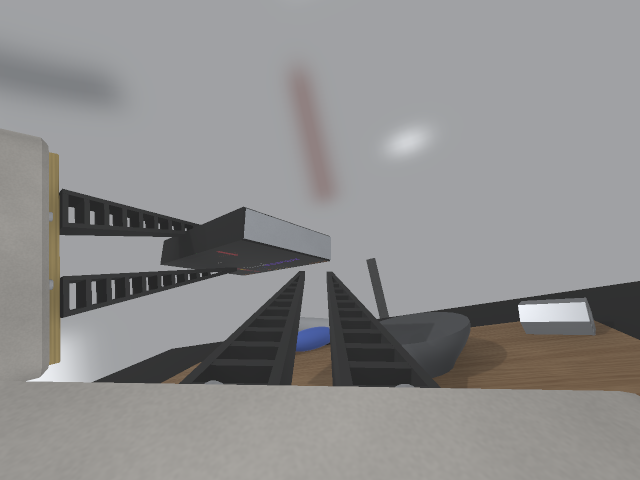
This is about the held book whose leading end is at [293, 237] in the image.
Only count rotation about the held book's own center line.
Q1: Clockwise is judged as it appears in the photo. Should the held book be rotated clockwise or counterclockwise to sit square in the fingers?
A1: counterclockwise
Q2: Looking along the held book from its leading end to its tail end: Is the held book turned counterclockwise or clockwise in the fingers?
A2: clockwise
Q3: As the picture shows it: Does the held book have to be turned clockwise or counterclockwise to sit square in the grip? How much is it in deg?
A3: counterclockwise, 11°
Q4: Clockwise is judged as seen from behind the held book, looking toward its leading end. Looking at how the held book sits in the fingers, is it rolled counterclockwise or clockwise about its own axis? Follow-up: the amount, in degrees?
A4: counterclockwise, 11°
